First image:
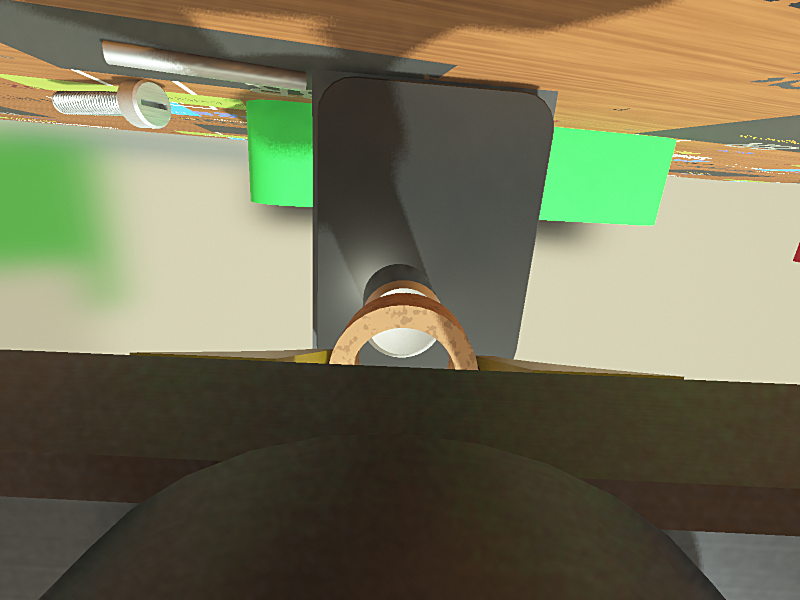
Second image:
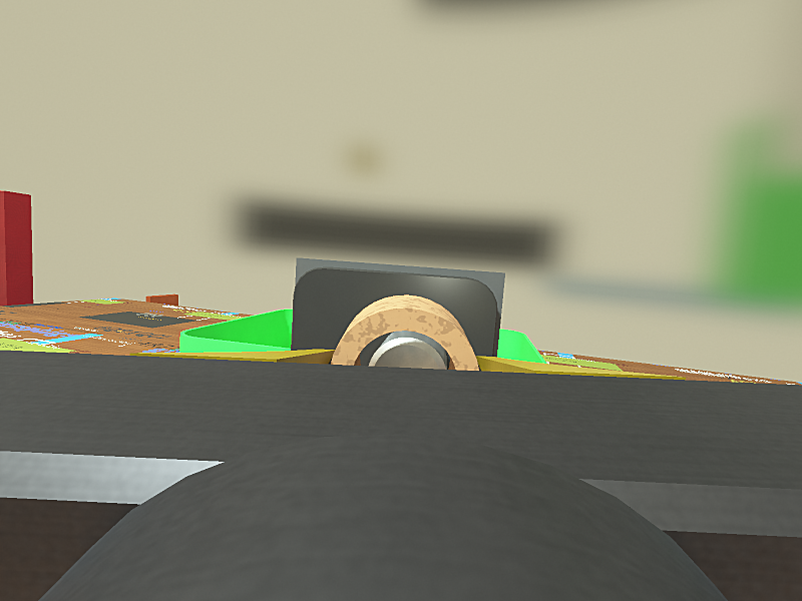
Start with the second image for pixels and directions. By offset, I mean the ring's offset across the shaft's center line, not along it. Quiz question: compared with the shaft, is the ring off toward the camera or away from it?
Toward it
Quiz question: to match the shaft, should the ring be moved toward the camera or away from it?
Away from it
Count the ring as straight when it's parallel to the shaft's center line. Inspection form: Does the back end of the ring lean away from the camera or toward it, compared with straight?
The back end leans 4° away from the camera.
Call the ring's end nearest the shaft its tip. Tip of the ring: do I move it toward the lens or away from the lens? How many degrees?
Away from the lens, 4°
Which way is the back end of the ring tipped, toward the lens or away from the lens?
Away from the lens
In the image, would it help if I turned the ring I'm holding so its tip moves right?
Yes
